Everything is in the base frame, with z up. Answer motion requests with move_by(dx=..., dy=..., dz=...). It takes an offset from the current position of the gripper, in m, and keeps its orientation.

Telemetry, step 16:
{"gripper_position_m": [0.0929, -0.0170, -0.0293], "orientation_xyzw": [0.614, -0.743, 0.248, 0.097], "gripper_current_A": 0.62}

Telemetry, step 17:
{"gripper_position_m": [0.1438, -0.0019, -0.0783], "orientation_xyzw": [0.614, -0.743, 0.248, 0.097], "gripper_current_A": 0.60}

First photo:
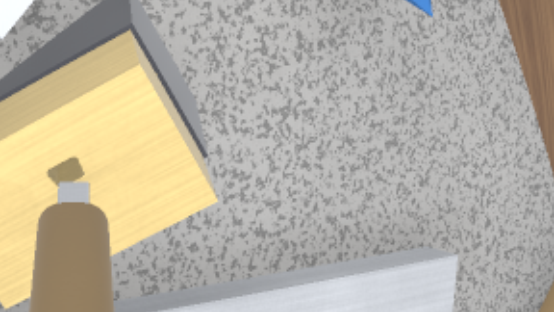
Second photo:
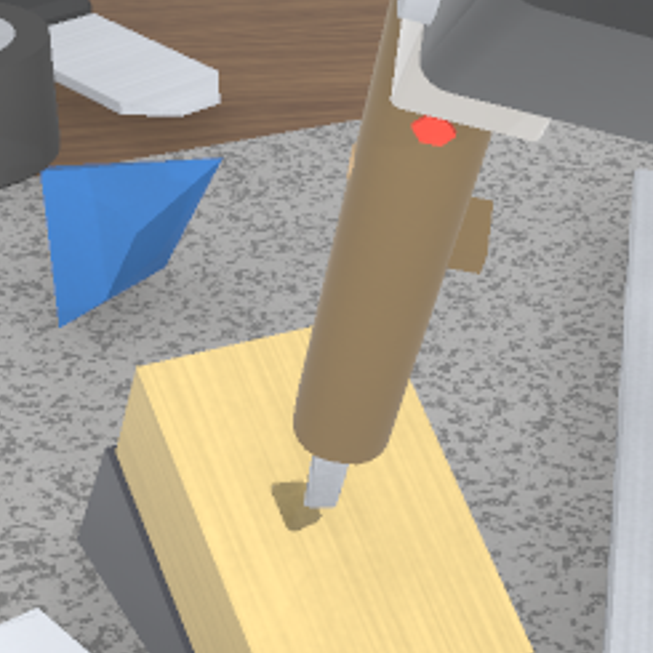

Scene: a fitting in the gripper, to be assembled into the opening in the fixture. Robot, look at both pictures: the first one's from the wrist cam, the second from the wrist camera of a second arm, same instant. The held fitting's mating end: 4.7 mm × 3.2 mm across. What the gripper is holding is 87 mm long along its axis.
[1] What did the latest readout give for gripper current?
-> 0.60 A
